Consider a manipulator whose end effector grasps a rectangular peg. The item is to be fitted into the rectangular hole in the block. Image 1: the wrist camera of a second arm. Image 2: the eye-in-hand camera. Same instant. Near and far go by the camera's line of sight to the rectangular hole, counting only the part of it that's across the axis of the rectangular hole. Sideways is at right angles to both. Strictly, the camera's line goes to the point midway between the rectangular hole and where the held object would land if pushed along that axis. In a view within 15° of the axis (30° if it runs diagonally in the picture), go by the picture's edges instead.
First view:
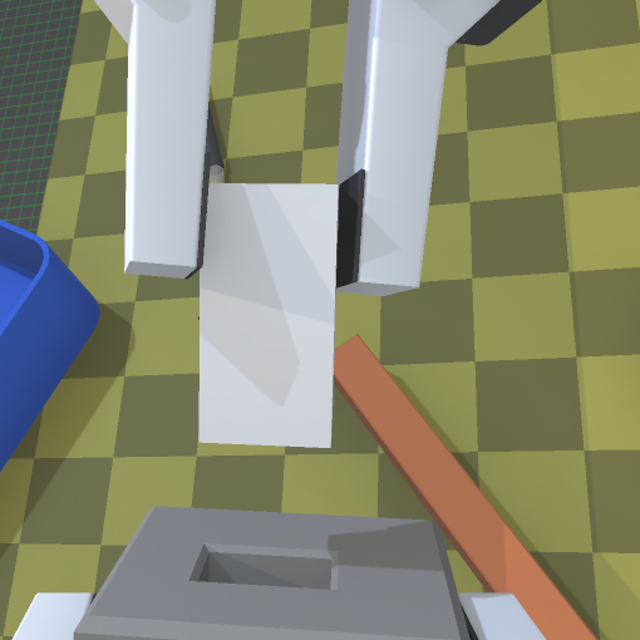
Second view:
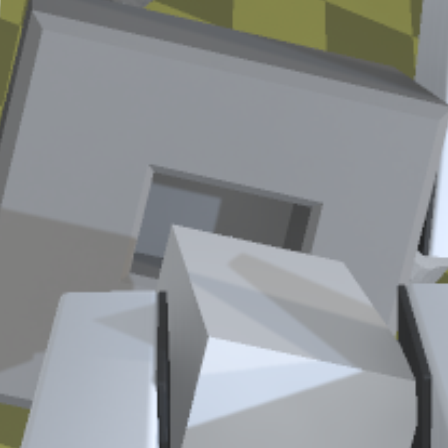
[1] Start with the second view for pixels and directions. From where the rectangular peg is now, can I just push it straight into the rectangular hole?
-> Yes. It's lined up and straight, so push it straight in.
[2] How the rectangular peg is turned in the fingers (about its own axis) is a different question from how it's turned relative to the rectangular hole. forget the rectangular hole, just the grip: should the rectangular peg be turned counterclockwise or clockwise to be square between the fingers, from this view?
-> counterclockwise
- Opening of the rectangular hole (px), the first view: (266, 565)
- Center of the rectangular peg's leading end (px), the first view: (267, 434)
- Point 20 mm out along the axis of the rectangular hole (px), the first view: (268, 438)
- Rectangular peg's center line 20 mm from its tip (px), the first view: (270, 301)
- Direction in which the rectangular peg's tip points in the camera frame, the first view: [-0.01, 0.98, 0.17]
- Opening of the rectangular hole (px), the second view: (221, 242)
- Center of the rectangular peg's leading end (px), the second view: (244, 296)
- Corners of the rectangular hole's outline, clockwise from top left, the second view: (154, 173), (313, 209), (288, 309), (129, 275)
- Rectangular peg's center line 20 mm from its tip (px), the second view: (272, 360)
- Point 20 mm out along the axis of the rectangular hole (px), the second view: (243, 291)
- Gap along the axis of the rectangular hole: 20.5 mm
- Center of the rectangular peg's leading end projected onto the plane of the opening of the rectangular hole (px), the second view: (222, 245)
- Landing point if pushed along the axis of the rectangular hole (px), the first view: (265, 564)
